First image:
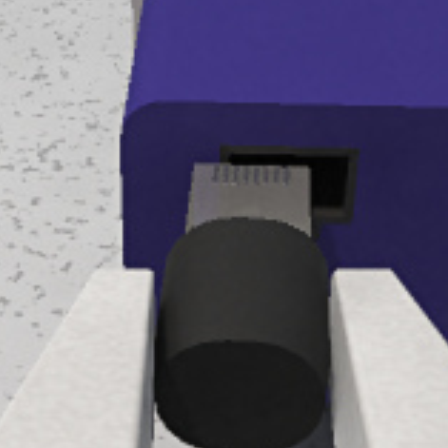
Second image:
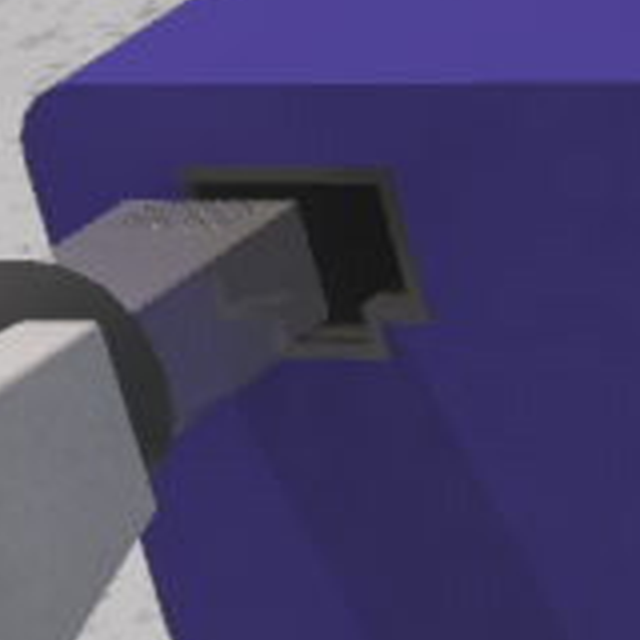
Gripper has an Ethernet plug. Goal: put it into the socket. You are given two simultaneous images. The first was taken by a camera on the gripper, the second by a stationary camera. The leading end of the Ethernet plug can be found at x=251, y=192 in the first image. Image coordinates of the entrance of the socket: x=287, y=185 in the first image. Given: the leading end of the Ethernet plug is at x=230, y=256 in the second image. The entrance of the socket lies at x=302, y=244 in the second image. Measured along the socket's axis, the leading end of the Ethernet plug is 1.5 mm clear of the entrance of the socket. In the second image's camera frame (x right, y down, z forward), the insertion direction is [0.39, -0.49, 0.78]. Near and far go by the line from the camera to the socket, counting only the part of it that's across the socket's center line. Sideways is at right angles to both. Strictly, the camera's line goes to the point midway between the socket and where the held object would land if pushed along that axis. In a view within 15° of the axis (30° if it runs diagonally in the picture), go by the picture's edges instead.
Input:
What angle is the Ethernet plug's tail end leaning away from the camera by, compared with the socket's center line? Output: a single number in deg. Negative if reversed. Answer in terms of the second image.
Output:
+1

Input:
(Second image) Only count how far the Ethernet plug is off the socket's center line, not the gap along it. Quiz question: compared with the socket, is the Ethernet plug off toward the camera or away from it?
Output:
Away from it

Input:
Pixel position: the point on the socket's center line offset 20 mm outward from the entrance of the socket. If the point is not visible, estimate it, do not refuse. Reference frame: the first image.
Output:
x=292, y=296

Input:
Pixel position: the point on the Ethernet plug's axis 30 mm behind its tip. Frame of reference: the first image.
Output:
x=240, y=375

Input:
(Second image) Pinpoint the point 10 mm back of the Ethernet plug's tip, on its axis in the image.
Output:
x=117, y=332

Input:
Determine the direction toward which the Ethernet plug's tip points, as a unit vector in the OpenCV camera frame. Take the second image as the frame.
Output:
[0.42, -0.48, 0.77]

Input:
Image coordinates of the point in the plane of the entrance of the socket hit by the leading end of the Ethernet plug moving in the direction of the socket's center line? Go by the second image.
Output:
x=246, y=245

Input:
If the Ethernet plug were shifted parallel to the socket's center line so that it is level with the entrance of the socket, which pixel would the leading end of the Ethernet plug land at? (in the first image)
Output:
x=251, y=185
